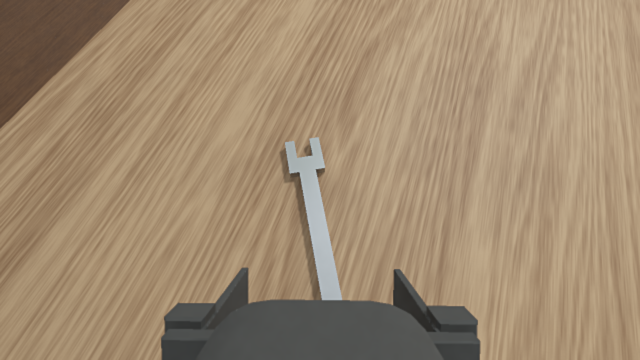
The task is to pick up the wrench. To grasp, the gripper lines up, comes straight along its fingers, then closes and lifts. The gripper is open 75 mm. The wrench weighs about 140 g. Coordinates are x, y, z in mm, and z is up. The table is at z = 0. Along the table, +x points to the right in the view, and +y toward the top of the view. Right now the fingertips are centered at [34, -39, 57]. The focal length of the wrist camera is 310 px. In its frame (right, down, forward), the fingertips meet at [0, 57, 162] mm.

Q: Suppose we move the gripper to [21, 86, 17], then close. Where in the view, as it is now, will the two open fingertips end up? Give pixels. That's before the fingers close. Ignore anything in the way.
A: [257, 134] and [349, 135]

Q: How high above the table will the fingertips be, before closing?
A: 17 mm

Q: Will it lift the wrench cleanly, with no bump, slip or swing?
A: No.
